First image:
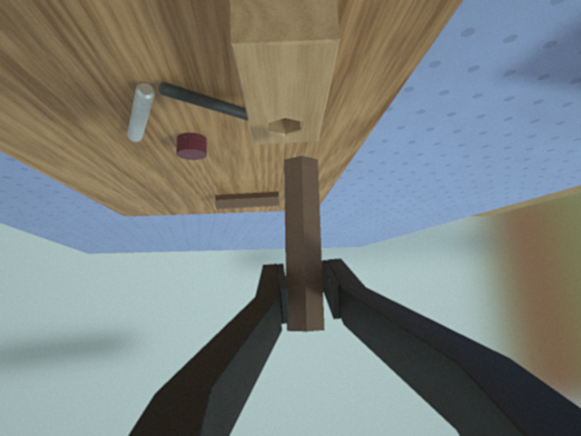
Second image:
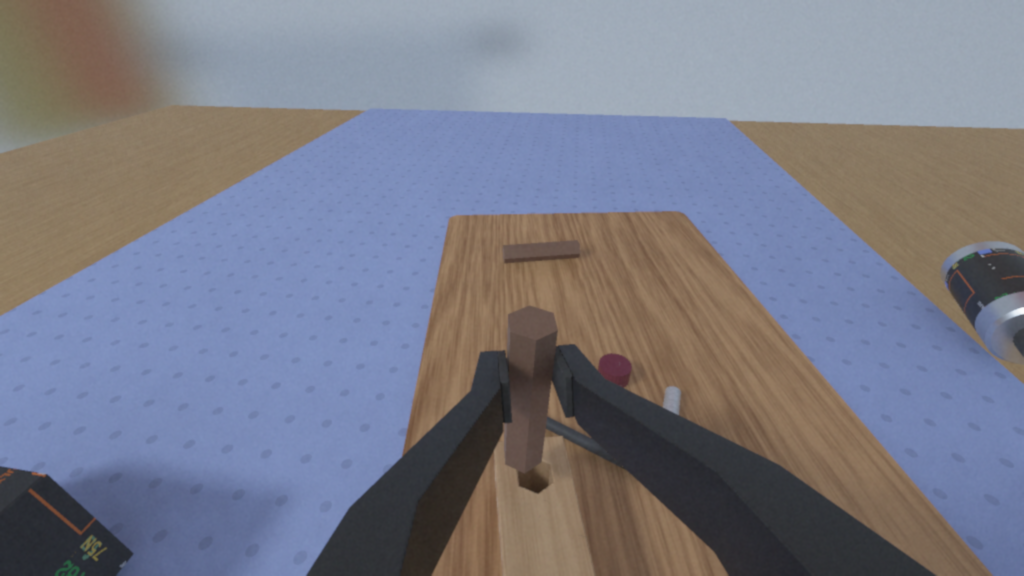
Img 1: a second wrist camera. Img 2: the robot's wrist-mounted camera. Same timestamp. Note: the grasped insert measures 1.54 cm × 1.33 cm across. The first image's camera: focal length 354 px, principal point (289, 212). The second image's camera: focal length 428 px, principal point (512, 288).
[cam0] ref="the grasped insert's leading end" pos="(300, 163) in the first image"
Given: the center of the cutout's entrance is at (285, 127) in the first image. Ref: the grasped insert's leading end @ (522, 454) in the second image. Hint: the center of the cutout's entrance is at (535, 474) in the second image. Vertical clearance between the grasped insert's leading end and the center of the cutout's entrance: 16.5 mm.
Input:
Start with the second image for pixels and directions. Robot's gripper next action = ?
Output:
Tilt the grasped insert's back end 2° left, pivoting on its tip. Move the grasped insert 5.1 mm right and 2.4 mm away from the camera. Then guide it straight in.
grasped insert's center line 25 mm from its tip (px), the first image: (302, 223)
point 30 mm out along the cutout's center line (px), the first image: (288, 197)
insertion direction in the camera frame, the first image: [-0.05, -0.98, 0.21]
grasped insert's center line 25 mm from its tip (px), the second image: (525, 410)
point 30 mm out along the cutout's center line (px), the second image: (537, 426)
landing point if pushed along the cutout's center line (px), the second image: (522, 479)
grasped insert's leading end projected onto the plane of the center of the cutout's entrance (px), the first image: (298, 125)
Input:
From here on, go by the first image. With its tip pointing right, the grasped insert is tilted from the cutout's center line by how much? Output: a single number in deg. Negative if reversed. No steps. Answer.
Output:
2
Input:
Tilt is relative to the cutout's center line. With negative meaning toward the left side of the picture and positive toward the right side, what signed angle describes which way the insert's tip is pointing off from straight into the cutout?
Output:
+2°
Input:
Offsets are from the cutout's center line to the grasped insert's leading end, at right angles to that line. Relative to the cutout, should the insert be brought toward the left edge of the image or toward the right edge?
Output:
It should be brought toward the left edge.
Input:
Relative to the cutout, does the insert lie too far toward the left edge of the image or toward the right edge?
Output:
It lies too far toward the right edge.
